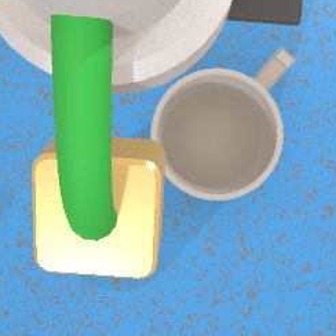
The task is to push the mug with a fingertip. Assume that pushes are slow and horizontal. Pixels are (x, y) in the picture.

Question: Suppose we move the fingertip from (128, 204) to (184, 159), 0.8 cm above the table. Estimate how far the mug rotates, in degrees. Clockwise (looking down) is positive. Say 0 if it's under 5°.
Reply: 0
